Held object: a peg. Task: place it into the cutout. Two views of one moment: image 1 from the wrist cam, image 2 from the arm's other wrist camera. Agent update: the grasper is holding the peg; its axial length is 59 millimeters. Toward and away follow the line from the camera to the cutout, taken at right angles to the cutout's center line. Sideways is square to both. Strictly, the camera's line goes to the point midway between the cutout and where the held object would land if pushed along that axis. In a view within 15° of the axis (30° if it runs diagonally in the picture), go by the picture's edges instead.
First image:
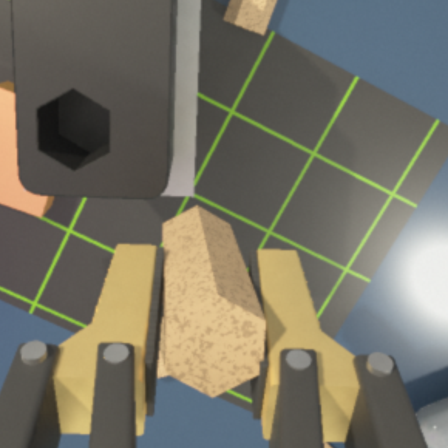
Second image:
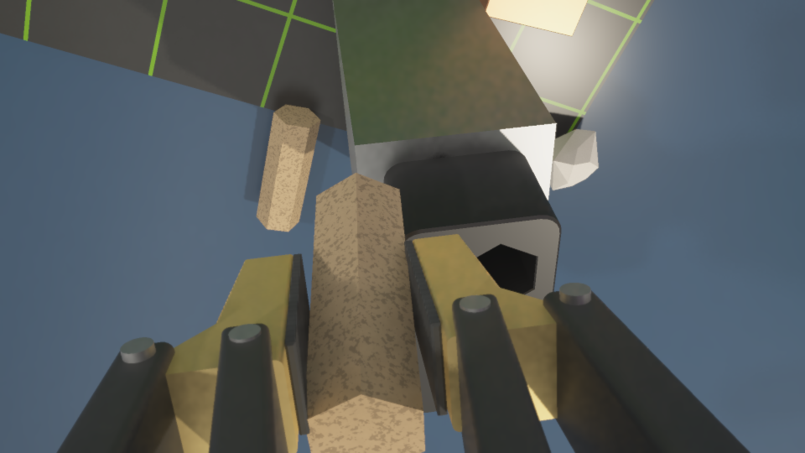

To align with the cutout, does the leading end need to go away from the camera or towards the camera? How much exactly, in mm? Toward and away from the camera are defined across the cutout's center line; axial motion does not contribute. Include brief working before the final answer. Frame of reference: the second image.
The second image: leading end at [360, 211], cutout at [498, 278]
The first image: leading end at [195, 242], cutout at [73, 131]
Let g be the gap along the axis, d the offset away from the second image's camera, and s the offset to the right in the second image
s ≈ -28.3 mm
In the second image it looks -24.3 mm out along the axis: 0.71 g + 0.7 d + 0.08 s = -24.3
In the first image it looks 44.5 mm across the axis (down is positive): -0.86 d - 0.51 s = 44.5
Solving: g = 3.4 mm, d = -35.0 mm
So: away, 35.0 mm
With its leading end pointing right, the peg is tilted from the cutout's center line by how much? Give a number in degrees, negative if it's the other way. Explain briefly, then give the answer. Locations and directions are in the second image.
Leading end at [360, 211]
50 mm back along its center line: [365, 390]
If it were straight, that would be at [384, 386]
The difference has a component of 19.6 px left
At about 5.88 px/mm, that's 19.6 / 5.88 = 3.3 mm
Its tail end leans asin(3.3 / 50) = 4° that way, so its leading end points right
So: 4
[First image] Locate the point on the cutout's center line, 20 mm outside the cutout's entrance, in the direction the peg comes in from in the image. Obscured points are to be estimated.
[57, 144]
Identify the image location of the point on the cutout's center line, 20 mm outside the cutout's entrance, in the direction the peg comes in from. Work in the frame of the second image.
[519, 334]
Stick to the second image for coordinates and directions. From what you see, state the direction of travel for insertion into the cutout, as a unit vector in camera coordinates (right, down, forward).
[-0.13, -0.61, 0.78]
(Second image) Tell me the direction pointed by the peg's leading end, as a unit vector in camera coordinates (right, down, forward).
[-0.07, -0.62, 0.78]
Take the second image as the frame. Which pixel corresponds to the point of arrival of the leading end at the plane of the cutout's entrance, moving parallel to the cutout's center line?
[358, 202]
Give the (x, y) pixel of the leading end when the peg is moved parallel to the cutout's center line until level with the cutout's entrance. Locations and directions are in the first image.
[196, 238]
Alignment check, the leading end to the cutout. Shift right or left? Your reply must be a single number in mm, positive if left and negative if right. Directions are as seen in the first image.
42.1
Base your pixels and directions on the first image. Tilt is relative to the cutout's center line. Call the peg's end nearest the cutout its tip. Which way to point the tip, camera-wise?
Toward the camera.
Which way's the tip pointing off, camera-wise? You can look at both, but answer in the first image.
Away from the camera.
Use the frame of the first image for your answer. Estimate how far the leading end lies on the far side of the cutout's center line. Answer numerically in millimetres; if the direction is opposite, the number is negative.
15.7
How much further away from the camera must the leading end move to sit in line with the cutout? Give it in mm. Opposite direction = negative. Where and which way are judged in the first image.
-15.7
